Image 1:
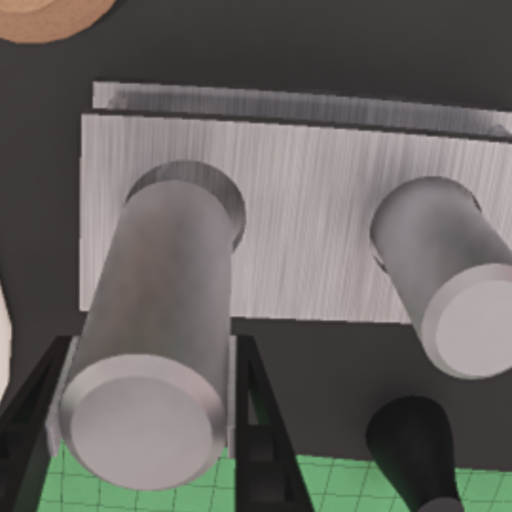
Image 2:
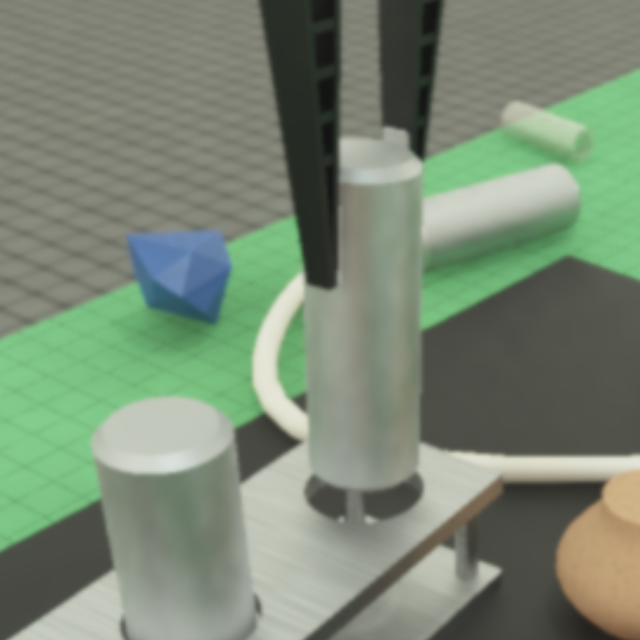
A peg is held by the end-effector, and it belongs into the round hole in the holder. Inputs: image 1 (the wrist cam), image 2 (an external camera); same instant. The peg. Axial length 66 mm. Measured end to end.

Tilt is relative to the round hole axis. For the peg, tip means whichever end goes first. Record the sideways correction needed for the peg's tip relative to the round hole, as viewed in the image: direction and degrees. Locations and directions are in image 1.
Left, 4°

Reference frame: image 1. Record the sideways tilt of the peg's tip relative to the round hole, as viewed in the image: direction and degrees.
Right, 4°

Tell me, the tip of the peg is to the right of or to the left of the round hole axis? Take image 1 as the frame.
Left
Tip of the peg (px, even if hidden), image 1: (175, 230)
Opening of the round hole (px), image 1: (184, 218)
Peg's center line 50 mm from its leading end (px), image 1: (151, 370)
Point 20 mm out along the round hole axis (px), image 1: (186, 263)
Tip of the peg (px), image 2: (364, 469)
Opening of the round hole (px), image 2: (364, 488)
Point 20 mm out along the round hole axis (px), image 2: (359, 403)
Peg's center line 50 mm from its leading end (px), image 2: (362, 235)
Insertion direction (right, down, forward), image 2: [-0.06, 0.82, 0.57]
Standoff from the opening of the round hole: 3.2 mm
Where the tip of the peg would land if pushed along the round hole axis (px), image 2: (365, 482)
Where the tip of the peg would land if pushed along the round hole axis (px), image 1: (174, 224)

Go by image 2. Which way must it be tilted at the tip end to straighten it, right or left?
right

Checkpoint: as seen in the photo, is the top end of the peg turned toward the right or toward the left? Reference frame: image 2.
right

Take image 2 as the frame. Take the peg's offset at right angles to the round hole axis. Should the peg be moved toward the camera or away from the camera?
toward the camera

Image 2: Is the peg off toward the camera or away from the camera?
away from the camera
